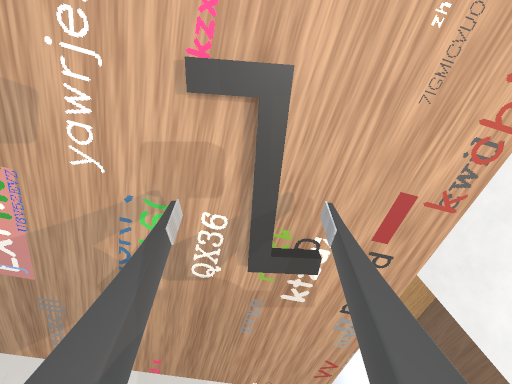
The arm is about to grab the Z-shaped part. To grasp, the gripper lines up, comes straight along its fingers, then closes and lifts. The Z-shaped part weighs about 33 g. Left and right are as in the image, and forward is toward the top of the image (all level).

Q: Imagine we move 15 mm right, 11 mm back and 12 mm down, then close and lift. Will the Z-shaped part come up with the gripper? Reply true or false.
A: true

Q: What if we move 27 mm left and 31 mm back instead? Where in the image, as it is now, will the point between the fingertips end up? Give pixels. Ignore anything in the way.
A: [212, 248]

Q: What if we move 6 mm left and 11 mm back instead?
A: [242, 223]
